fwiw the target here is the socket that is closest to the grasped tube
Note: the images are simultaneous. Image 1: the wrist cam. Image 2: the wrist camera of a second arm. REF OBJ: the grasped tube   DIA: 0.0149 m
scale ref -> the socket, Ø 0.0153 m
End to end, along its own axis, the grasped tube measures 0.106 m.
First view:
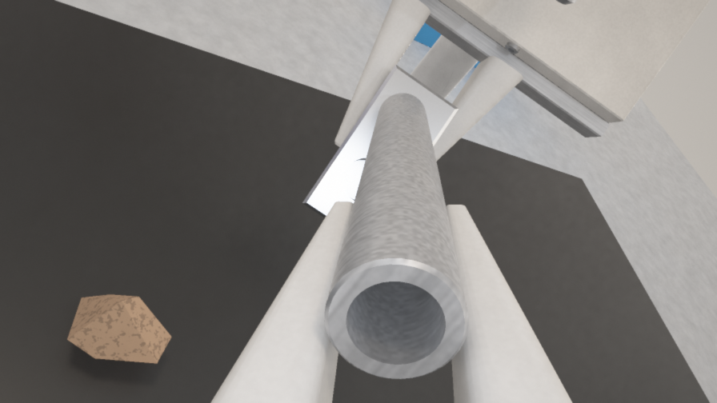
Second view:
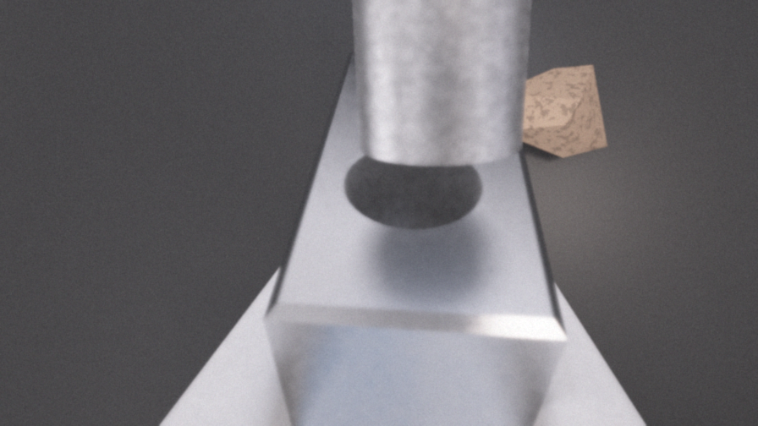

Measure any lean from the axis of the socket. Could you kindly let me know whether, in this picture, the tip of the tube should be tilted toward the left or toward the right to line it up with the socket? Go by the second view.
The tip should be tilted toward the left.
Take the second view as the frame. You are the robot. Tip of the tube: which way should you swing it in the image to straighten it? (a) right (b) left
b
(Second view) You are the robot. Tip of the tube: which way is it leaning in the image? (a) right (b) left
a
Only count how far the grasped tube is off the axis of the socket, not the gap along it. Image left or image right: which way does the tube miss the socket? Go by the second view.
Image right
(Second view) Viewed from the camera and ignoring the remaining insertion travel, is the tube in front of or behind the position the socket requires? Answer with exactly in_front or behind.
in_front
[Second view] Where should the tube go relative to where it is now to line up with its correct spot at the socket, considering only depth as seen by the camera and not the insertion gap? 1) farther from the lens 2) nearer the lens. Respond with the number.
1
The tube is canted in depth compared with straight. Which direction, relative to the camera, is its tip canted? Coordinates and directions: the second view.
Toward the camera
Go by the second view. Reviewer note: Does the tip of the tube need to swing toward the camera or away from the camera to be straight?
The tip needs to swing 20° away from the camera.
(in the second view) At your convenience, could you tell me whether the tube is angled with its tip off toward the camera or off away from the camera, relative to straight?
Toward
